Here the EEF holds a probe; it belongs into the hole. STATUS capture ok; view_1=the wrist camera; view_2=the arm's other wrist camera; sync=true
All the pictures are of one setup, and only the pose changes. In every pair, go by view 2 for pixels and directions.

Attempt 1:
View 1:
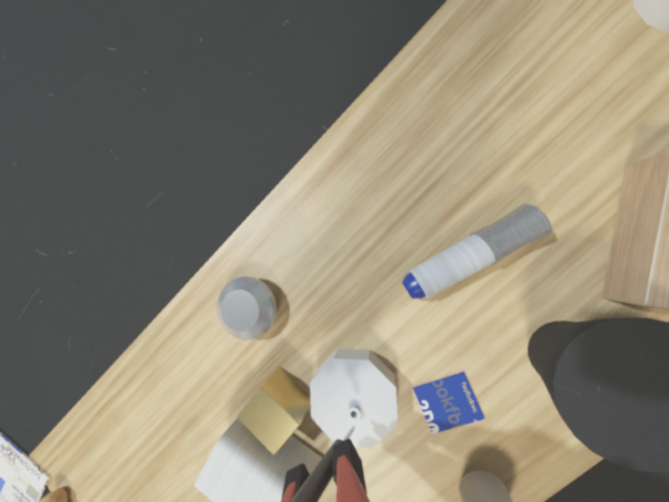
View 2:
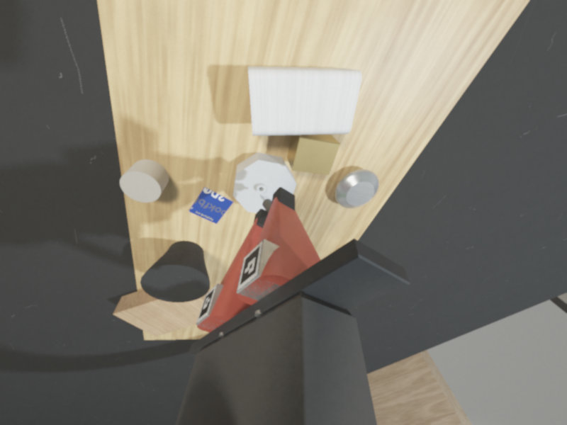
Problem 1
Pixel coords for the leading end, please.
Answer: (259, 194)
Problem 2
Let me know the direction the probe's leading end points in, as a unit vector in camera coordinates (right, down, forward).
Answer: [-0.41, -0.45, 0.79]

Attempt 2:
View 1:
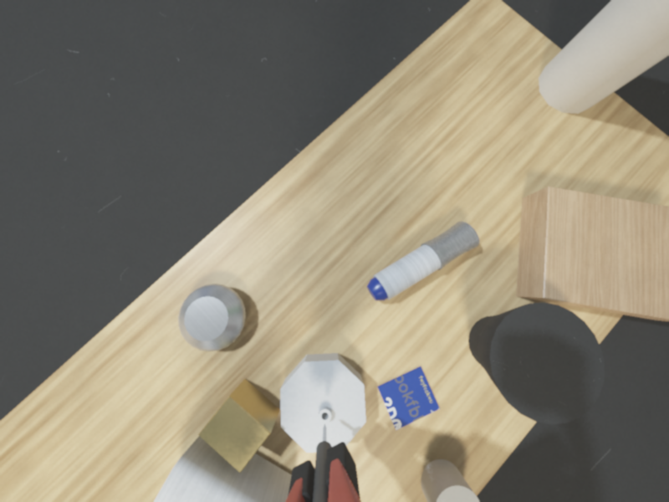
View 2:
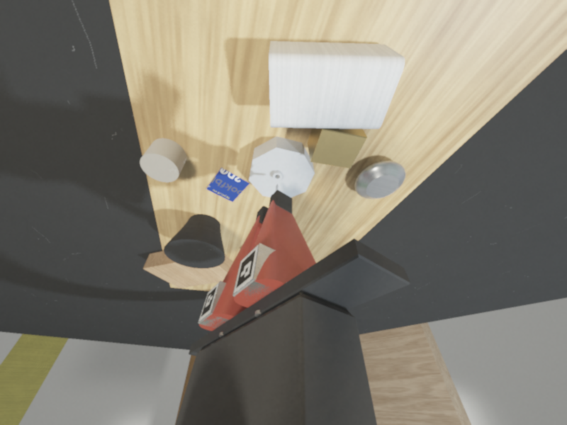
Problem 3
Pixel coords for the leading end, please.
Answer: (277, 183)
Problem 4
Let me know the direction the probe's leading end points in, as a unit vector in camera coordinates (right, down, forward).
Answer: [0.05, -0.68, 0.73]

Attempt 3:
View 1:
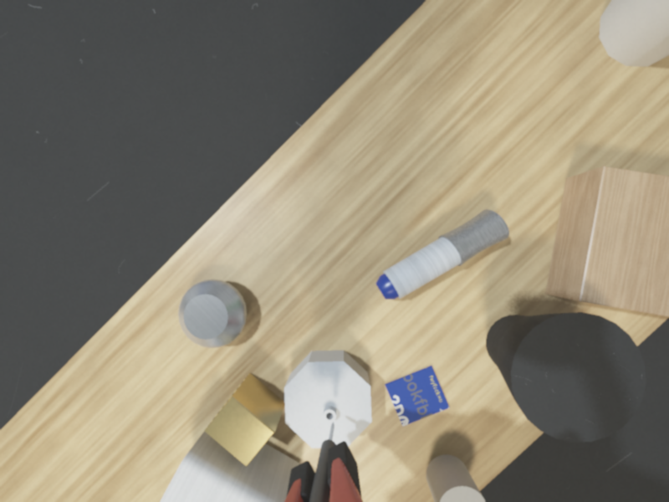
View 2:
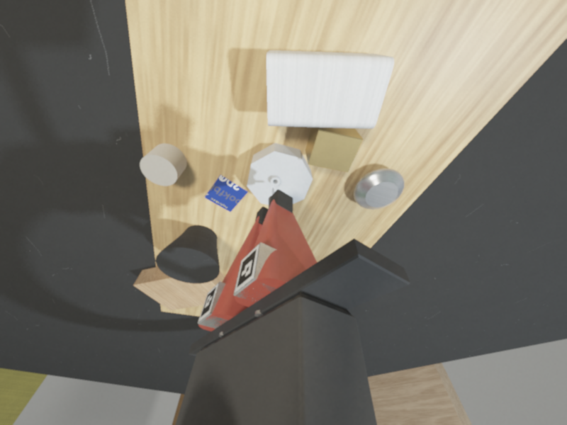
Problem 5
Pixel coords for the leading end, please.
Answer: (272, 187)
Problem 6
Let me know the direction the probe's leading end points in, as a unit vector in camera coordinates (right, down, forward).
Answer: [-0.07, -0.60, 0.80]
